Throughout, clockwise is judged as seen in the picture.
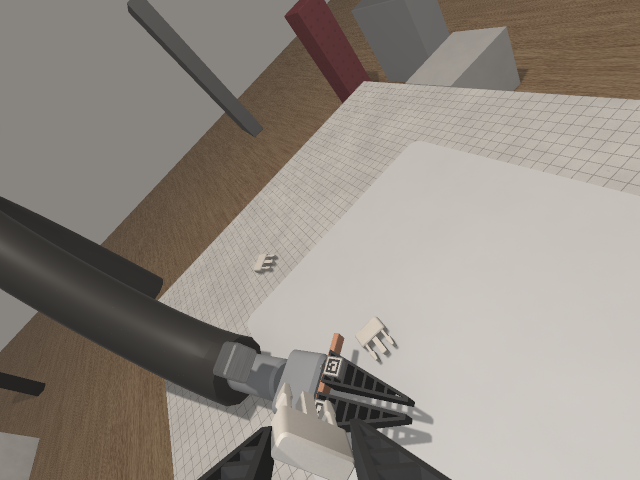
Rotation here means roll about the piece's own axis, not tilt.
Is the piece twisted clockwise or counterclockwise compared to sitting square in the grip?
clockwise

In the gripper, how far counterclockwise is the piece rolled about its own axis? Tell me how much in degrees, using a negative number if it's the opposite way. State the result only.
-32
